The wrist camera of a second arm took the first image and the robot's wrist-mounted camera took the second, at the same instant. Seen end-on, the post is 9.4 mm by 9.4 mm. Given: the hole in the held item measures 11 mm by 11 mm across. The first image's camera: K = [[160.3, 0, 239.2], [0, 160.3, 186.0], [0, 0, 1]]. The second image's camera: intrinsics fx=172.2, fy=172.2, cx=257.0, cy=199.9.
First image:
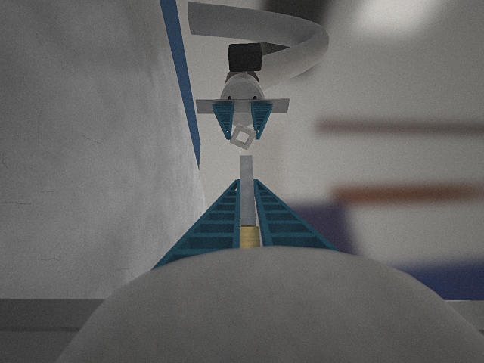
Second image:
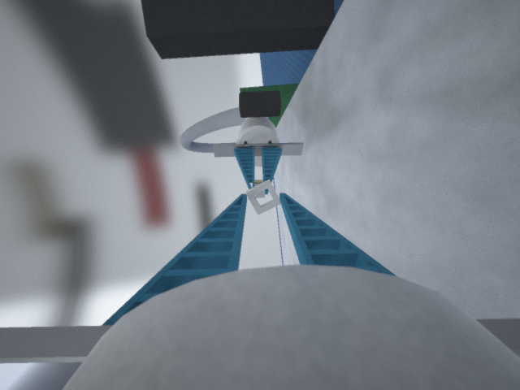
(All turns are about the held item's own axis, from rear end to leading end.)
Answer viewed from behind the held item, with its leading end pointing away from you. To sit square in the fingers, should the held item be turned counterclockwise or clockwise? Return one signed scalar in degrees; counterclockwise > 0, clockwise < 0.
-26
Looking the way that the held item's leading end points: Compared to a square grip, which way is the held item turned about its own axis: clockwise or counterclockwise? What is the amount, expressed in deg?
26° counterclockwise
